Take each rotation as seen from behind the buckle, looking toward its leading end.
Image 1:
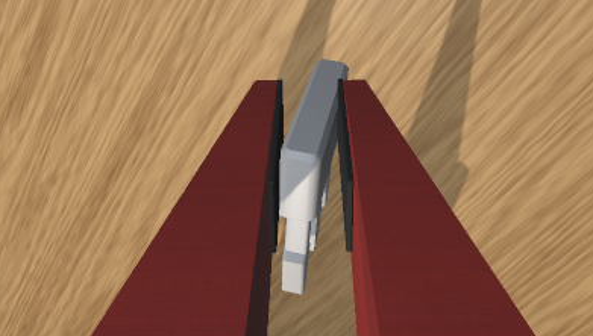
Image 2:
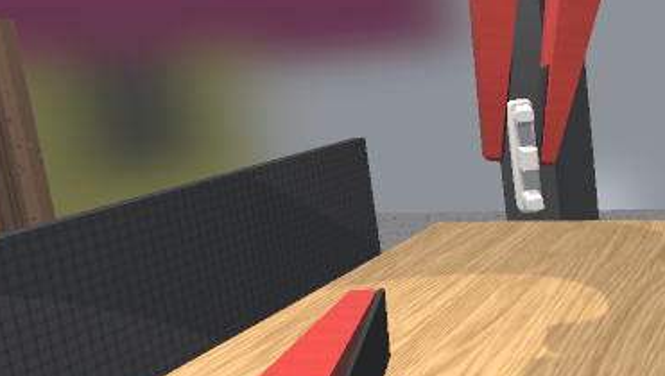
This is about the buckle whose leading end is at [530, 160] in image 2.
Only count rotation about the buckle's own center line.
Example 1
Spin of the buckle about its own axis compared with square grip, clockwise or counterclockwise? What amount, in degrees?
12 degrees clockwise
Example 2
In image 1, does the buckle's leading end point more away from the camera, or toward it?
Away
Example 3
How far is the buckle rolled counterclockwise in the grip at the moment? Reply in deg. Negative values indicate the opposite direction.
-12
